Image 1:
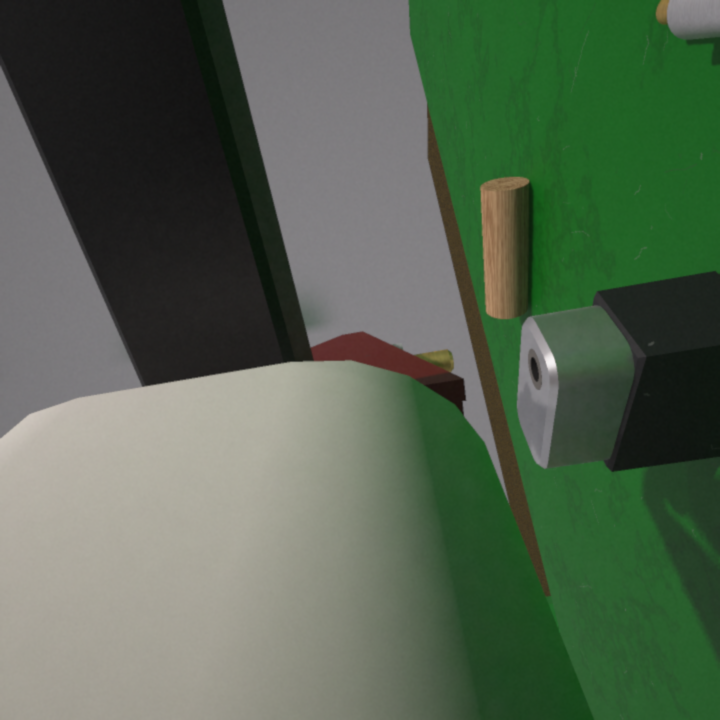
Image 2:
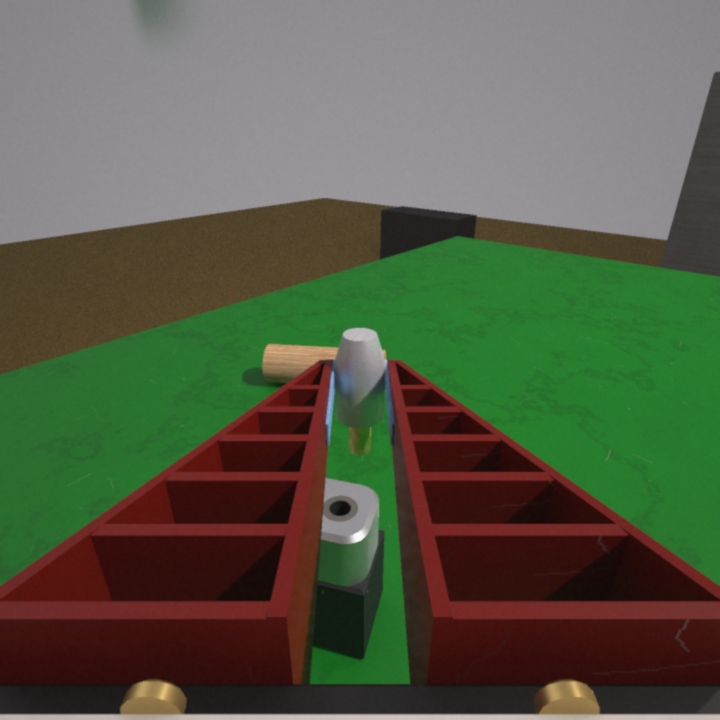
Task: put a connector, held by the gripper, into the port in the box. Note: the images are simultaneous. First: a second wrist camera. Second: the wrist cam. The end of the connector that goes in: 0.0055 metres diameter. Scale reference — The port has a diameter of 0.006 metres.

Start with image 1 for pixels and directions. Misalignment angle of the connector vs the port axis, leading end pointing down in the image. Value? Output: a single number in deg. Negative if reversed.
0

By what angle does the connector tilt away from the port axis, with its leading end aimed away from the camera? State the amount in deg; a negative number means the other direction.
0

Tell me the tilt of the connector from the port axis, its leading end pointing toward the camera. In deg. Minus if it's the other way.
0

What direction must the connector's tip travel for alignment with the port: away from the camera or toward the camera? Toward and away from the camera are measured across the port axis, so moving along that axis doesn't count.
away

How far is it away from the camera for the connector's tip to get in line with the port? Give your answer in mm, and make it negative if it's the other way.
2
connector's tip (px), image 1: [452, 360]
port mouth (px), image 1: [534, 369]
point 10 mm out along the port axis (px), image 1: [491, 376]
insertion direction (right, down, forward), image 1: [0.98, -0.16, -0.08]
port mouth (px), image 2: [340, 508]
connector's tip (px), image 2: [359, 450]
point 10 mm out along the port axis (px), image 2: [339, 479]
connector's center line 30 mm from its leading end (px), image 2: [359, 344]
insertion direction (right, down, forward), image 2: [0.00, 0.90, 0.44]
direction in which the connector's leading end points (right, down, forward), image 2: [0.00, 0.90, 0.44]
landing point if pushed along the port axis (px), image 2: [359, 505]
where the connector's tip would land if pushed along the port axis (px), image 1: [532, 346]
